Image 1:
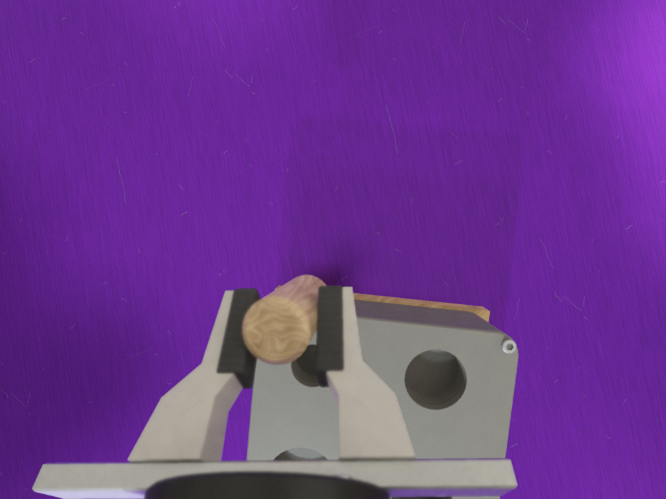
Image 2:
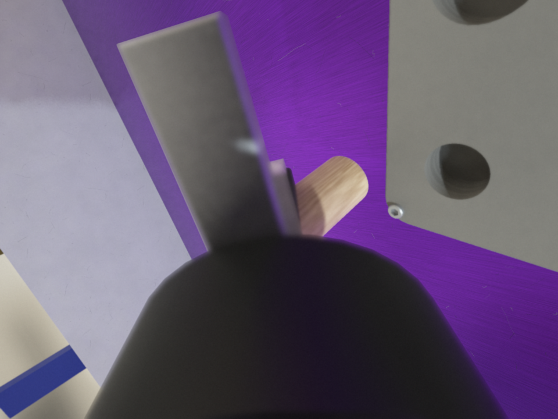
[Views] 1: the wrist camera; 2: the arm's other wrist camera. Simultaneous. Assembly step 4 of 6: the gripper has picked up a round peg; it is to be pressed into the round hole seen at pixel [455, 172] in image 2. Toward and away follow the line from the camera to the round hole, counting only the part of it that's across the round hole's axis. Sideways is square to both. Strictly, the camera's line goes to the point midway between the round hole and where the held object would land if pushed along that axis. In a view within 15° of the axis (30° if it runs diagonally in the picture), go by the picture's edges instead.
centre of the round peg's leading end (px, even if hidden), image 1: (307, 297)
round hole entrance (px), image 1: (312, 365)
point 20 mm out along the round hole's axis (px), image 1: (307, 384)
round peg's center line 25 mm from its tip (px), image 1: (295, 310)
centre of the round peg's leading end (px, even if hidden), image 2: (347, 177)
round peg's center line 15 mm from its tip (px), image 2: (324, 197)
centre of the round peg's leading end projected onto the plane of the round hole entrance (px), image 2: (364, 164)
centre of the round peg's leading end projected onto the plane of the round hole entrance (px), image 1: (310, 292)
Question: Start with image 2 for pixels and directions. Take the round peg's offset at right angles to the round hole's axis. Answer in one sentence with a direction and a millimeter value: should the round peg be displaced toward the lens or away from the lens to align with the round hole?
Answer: It should be displaced 24.8 mm toward the lens.
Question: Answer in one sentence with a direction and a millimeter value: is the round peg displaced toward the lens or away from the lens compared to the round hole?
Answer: It is displaced 24.8 mm away from the lens.
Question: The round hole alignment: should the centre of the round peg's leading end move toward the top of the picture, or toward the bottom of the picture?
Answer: down
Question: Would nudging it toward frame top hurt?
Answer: Yes
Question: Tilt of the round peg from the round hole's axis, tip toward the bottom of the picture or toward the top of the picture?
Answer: up
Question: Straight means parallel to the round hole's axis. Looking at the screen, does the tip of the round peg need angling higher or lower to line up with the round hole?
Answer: Lower
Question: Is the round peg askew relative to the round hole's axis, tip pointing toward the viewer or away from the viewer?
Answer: toward
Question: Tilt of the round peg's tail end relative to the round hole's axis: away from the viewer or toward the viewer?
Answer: away
